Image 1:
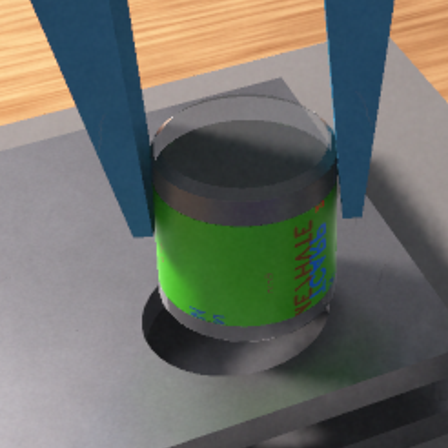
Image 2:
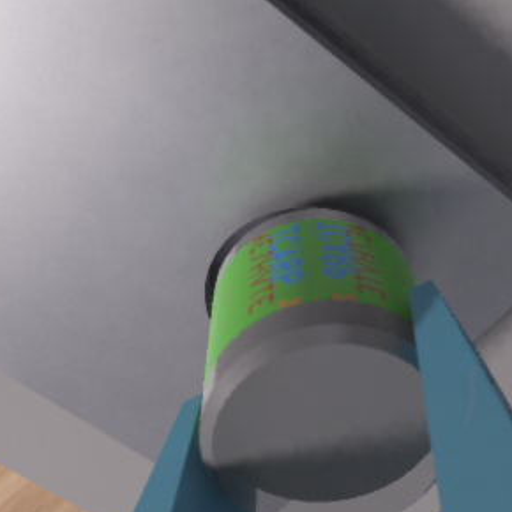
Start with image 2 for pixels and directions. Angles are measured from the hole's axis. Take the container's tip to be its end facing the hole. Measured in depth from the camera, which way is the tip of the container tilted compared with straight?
Away from the camera

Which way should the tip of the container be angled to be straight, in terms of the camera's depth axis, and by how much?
Toward the camera, 3°

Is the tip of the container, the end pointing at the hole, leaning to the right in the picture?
No

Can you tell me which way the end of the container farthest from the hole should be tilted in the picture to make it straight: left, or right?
Left

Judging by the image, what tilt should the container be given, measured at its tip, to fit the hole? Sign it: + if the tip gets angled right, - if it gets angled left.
4°

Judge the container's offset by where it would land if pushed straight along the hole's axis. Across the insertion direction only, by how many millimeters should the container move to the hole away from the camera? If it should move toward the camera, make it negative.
+3.9 mm

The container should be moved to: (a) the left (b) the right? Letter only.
a
